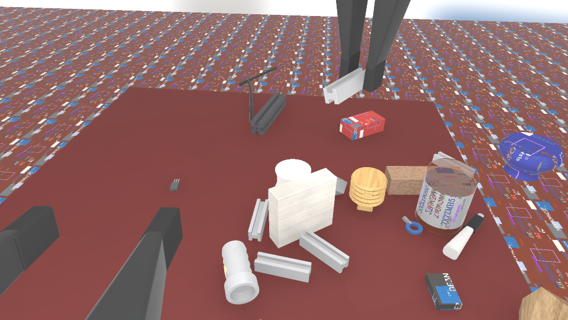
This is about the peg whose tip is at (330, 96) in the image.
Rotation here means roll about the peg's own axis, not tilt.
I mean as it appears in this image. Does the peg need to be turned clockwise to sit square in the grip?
yes
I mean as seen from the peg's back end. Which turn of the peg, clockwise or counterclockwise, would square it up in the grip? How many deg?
18° counterclockwise
